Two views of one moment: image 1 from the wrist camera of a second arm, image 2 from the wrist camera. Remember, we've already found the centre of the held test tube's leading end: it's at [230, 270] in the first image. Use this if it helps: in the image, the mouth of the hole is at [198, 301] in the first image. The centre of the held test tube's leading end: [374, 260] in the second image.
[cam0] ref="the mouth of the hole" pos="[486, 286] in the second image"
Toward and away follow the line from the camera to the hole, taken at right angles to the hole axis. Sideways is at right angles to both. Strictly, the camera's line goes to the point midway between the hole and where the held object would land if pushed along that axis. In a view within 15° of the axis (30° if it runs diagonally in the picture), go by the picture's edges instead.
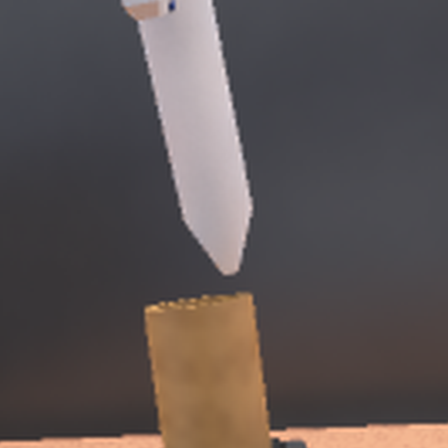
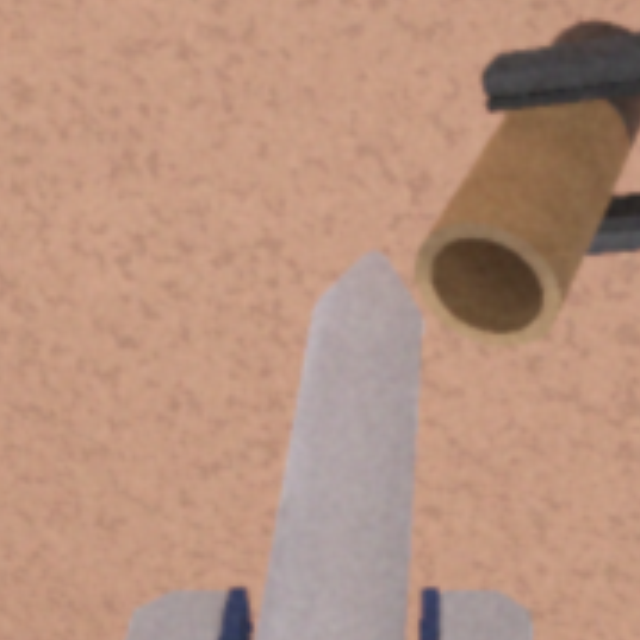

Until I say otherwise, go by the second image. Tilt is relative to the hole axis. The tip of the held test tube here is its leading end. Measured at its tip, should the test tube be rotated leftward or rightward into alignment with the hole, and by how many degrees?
Rightward, 18°
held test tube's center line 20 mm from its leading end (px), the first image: [204, 149]
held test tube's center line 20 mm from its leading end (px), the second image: [358, 400]
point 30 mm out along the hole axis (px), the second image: [371, 499]
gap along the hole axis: 4 mm
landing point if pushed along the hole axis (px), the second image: [388, 241]
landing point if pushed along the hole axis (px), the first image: [233, 292]
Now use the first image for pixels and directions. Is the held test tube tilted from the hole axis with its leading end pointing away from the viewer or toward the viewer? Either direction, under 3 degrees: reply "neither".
away
